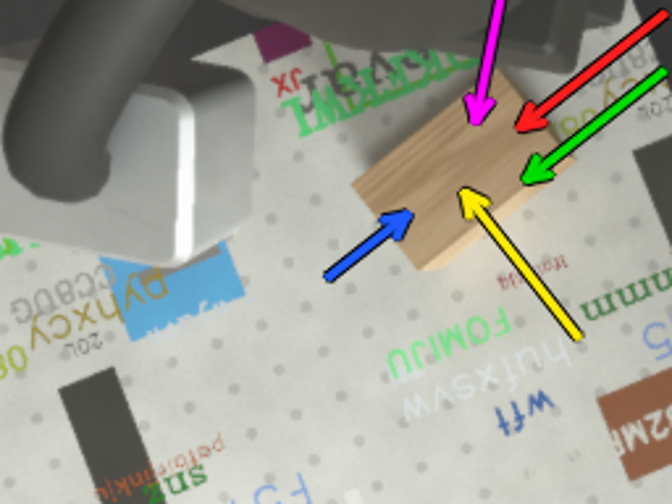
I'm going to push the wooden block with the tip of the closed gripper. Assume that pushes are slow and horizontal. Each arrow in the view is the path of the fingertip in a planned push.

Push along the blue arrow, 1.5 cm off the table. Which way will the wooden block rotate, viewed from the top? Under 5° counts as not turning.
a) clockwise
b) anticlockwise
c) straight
c
